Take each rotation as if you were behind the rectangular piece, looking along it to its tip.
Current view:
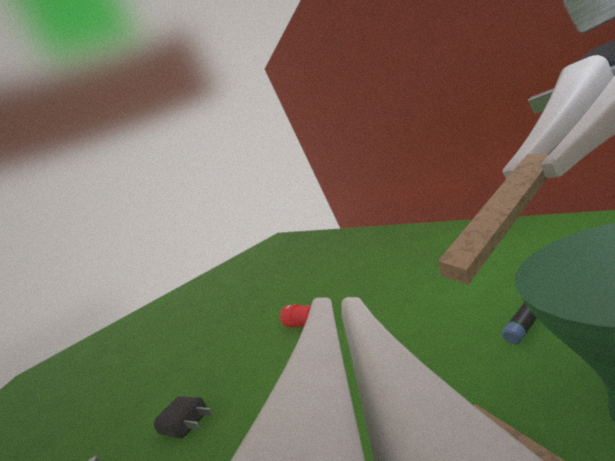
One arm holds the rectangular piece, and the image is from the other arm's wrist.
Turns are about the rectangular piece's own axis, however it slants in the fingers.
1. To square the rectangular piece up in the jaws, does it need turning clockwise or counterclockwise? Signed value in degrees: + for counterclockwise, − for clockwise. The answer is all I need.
-21
